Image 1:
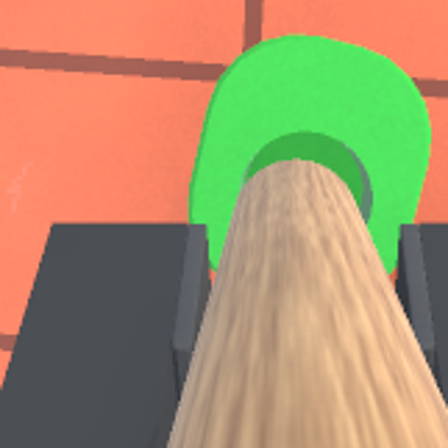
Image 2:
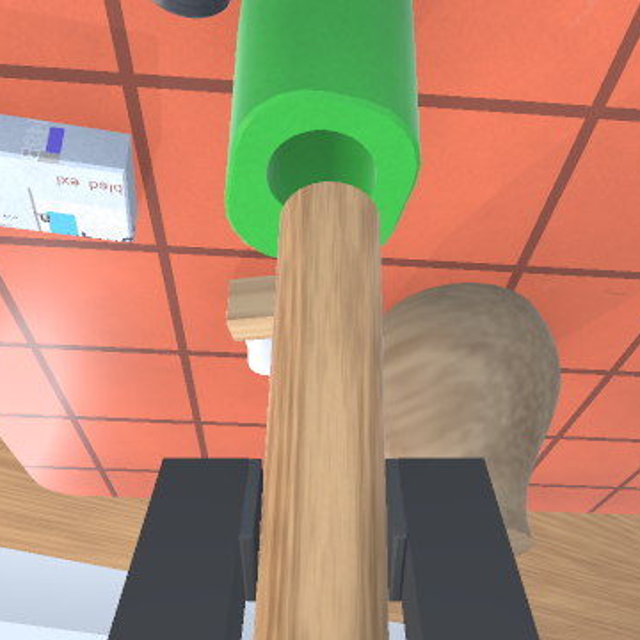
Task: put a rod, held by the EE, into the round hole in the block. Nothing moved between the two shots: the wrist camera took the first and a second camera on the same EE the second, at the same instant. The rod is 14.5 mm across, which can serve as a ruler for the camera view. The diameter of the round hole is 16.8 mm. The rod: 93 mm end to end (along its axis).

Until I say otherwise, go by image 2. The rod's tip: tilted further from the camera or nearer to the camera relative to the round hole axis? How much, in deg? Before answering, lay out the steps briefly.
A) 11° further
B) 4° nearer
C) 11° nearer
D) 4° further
If it were straight, the rod would be seen about 46° from end-on
It's seen about 42° from end-on
Its tail end leans 46 - 42 = 4° nearer to the camera, so its tip points further from the camera
=> D
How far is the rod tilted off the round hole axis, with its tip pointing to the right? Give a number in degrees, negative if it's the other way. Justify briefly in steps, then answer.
Tip at [329, 220]
50 mm back along its center line: [323, 538]
If it were straight, that would be at [327, 549]
The difference has a component of 4.4 px to the left
At about 8.57 px/mm, that's 4.4 / 8.57 = 0.5 mm
Its tail end leans asin(0.5 / 50) = 1° that way, so its tip points to the right
=> 1
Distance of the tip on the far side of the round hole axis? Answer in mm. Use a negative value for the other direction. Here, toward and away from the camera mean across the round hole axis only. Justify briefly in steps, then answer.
Tip at [329, 220], round hole at [321, 177]
Gap along the axis ≈ 9.9 mm
Pushed straight in, it lands at [330, 168]
Its miss has a component of 9.6 px nearer to the camera
Scale that way ≈ 5.37 px/mm
Offset = 9.6 / 5.37 = 1.8 mm
=> -1.8
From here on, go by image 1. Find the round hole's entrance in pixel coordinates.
[305, 199]
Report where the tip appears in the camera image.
[295, 220]
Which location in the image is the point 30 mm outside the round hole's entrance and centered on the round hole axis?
[308, 221]
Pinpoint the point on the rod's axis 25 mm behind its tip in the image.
[298, 263]
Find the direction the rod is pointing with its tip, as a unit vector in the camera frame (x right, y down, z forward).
[-0.02, -0.24, 0.97]
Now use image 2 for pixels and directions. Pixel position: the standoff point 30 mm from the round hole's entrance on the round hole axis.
[319, 344]
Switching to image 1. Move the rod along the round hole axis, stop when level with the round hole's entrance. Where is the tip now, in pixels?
[295, 213]
